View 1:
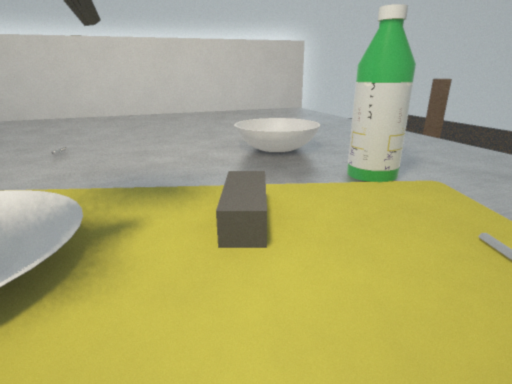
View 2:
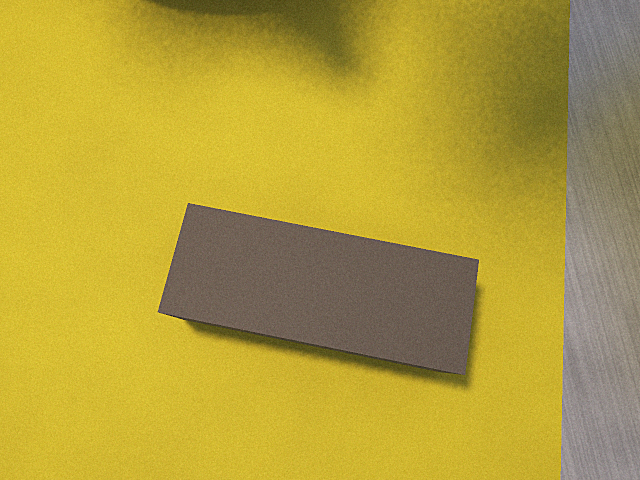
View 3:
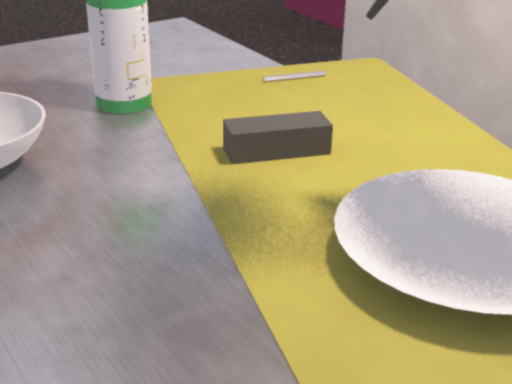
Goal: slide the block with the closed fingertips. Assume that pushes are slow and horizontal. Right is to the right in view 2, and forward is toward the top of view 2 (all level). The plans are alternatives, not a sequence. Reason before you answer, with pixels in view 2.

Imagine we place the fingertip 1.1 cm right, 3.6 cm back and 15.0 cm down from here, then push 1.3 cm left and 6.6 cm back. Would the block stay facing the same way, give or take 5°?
Center of mass: [320, 291]
Path: [275, 146] to [236, 308]
Looking along the push, its line passes 3.0 cm right of the center of mass.
Pushing on the right turns it counterclockwise.
Answer: No.

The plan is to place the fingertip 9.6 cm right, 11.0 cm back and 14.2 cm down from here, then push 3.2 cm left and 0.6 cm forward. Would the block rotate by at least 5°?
Center of mass: [320, 291]
Path: [504, 327] to [415, 309]
The line of the push goes through the center of mass.
That leaves almost no lever to turn it.
Answer: No

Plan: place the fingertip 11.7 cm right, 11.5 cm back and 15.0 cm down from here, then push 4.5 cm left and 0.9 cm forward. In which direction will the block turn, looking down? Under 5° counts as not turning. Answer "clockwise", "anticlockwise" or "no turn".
Center of mass: [320, 291]
Path: [556, 341] to [435, 317]
The line of the push goes through the center of mass.
That leaves almost no lever to turn it.
Answer: no turn

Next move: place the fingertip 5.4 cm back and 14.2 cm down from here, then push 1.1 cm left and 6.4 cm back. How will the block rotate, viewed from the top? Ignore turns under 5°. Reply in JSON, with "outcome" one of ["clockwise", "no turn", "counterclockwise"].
Center of mass: [320, 291]
Path: [244, 180] to [206, 351]
Looking along the push, its line passes 3.6 cm right of the center of mass.
Pushing on the right turns it counterclockwise.
Answer: {"outcome": "counterclockwise"}
